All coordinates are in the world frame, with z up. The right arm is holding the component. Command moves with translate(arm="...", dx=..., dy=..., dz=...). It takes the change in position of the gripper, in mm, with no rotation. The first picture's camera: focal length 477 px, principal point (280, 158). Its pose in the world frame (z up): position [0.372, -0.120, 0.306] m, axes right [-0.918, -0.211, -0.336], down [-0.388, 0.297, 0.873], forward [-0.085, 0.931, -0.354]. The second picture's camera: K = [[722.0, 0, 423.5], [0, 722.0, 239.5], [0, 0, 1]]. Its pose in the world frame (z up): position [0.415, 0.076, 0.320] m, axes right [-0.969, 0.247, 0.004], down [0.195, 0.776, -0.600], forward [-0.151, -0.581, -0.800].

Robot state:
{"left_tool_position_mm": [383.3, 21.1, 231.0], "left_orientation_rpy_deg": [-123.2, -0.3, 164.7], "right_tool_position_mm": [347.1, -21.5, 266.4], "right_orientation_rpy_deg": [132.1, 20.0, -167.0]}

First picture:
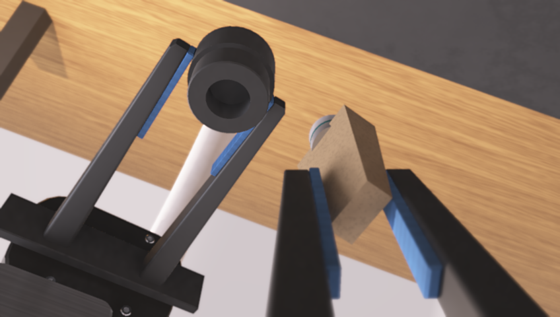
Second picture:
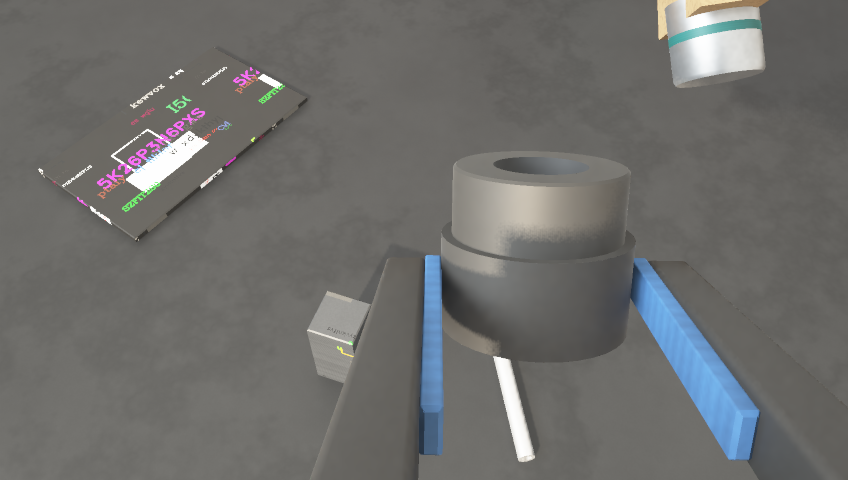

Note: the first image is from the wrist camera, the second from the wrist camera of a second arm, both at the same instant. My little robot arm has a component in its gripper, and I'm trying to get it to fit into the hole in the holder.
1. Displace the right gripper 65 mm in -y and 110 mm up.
translate(arm="right", dx=0.0, dy=-65.0, dz=110.0)
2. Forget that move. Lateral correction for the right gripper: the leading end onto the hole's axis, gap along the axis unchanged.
translate(arm="right", dx=30.3, dy=2.3, dz=7.5)
